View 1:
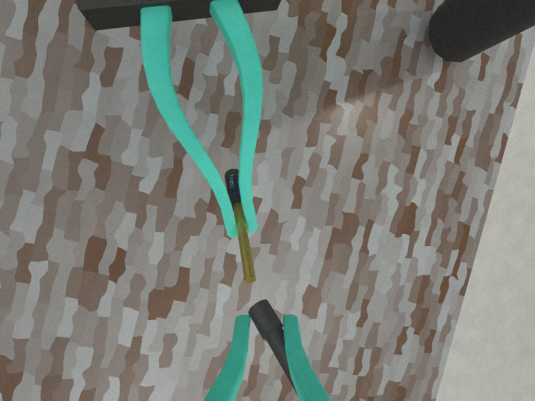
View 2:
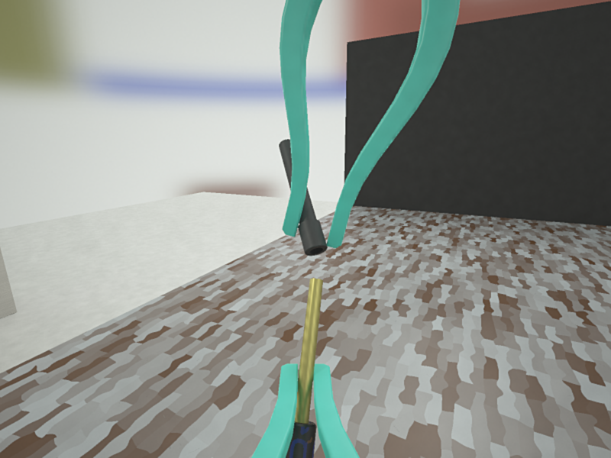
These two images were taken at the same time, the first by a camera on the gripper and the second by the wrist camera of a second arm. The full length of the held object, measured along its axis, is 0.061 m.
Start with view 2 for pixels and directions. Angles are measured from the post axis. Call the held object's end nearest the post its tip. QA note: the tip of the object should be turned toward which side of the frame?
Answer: Left
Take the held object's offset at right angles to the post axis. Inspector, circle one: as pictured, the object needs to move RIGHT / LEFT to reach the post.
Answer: Right
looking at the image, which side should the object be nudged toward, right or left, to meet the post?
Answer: right
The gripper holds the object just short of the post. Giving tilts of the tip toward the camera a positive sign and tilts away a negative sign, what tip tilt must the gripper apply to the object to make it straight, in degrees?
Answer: -4°
